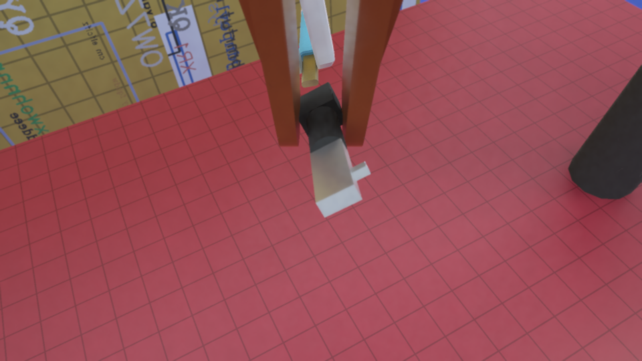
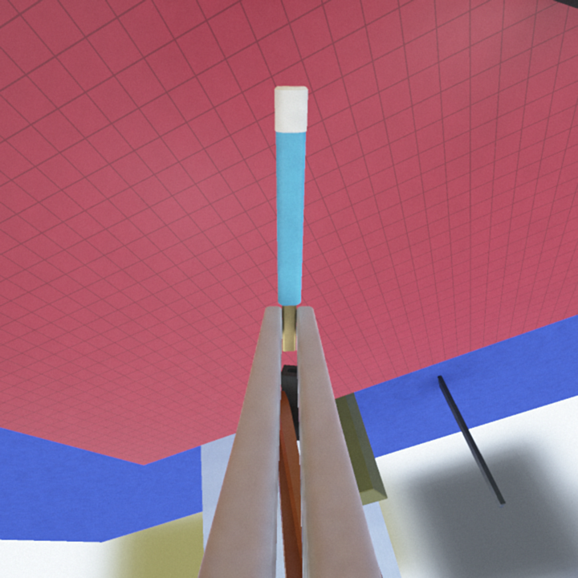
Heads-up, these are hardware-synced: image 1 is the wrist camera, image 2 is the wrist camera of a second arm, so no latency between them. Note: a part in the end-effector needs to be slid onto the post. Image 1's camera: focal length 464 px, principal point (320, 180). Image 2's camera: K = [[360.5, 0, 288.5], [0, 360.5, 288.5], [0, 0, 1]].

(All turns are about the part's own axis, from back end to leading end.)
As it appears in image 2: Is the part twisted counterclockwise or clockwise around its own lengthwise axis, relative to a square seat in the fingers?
Clockwise

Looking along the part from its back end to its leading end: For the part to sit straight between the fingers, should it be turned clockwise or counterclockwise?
Clockwise
